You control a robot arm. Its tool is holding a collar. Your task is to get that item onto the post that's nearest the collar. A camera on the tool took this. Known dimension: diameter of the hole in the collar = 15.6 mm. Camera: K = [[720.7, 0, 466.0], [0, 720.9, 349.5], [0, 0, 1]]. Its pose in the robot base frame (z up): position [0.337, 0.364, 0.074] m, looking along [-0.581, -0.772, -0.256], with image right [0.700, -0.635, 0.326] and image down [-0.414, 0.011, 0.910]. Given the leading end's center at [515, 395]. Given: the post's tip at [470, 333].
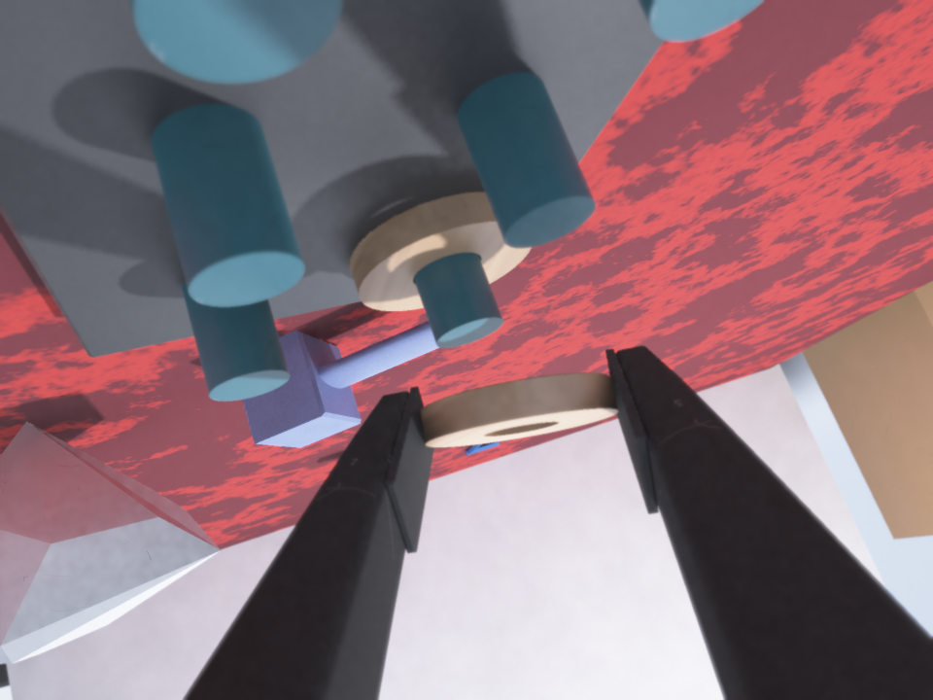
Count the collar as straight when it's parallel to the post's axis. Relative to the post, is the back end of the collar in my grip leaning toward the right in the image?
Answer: No
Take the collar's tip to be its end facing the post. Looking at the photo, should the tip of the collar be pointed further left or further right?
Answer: It should be pointed further left.
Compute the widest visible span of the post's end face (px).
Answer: 71 px
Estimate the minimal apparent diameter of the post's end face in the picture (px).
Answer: 20 px
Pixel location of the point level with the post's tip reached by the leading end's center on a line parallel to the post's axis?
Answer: [490, 327]
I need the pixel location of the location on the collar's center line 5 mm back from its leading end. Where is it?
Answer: [519, 419]
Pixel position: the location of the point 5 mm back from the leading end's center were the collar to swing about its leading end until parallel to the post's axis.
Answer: [523, 418]
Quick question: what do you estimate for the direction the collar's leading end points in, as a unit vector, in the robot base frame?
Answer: [0.16, -0.07, -0.98]
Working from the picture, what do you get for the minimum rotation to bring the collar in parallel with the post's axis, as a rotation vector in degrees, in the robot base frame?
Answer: [4, 9, 0]
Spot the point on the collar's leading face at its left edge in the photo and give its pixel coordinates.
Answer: [421, 412]
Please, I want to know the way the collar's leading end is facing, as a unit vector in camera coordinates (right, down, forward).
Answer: [-0.16, -0.96, 0.21]
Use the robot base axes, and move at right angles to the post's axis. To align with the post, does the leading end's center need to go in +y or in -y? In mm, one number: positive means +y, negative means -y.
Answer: 3
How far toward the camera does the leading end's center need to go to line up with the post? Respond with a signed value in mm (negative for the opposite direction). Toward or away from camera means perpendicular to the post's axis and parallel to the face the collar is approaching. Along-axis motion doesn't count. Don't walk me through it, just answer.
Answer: 1
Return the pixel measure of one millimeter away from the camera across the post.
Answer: 1.3
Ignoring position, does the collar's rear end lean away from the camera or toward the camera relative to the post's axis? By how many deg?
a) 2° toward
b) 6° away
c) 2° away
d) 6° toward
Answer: c
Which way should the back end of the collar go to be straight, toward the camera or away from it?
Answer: Toward the camera, by 2°.
